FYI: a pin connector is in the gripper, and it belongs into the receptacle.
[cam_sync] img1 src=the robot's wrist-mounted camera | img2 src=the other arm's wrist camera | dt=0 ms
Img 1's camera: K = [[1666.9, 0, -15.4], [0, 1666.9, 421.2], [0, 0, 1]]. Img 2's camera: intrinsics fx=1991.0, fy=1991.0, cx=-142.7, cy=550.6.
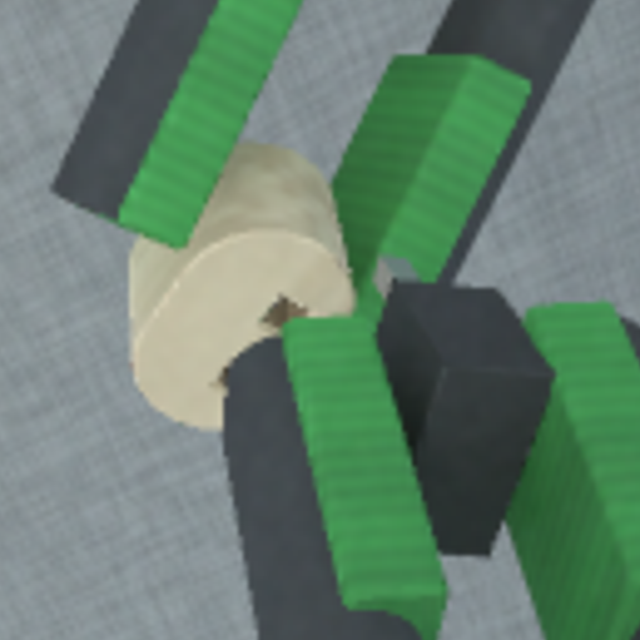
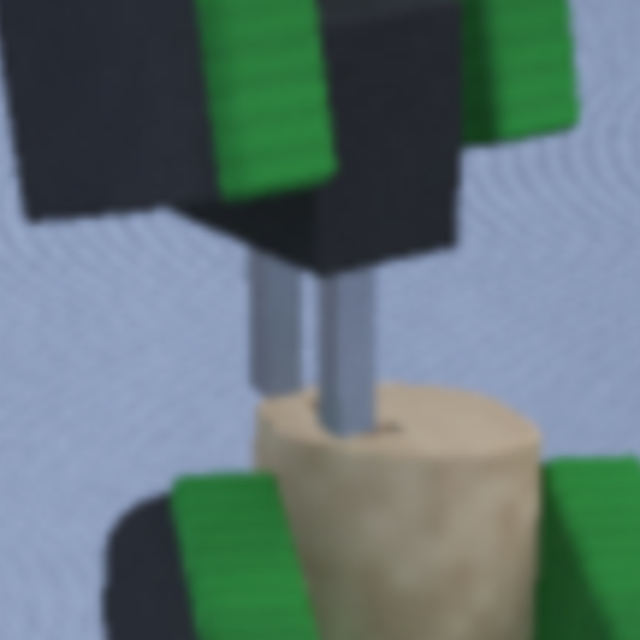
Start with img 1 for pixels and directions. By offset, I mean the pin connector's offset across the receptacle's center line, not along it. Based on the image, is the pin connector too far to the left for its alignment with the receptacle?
No
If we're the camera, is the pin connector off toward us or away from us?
toward us
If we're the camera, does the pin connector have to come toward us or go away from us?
away from us
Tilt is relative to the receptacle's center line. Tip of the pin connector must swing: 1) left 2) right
2
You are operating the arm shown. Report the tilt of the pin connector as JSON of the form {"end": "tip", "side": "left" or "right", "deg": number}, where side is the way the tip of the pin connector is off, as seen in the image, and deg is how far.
{"end": "tip", "side": "left", "deg": 8.7}
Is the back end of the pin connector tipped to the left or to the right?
right
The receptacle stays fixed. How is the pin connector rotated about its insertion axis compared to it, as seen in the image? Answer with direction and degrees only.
counterclockwise 18.5 degrees
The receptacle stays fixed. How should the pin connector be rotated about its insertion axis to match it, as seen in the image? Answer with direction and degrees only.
clockwise 18.5 degrees
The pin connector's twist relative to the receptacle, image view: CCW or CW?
CCW
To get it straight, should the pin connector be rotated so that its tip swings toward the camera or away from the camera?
Toward the camera
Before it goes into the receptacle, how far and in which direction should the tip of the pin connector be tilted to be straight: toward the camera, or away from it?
3.9° toward the camera
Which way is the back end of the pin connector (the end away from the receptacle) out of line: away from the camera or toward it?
Toward it
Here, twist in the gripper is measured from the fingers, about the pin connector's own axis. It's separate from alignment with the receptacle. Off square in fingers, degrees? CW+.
+11.6°
